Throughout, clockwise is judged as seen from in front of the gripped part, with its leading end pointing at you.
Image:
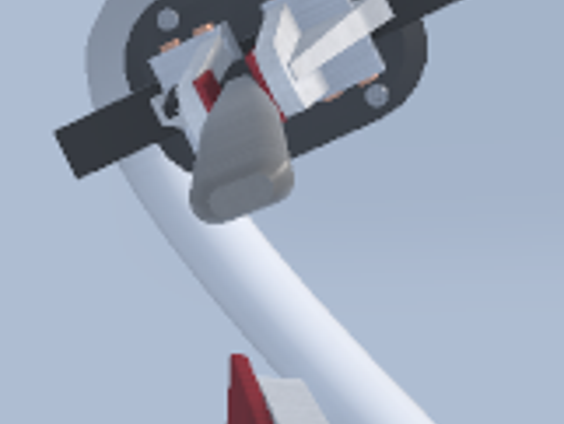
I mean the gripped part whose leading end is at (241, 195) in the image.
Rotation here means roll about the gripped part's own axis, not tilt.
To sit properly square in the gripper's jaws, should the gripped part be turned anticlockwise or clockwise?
anticlockwise
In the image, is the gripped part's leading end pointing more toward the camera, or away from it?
toward
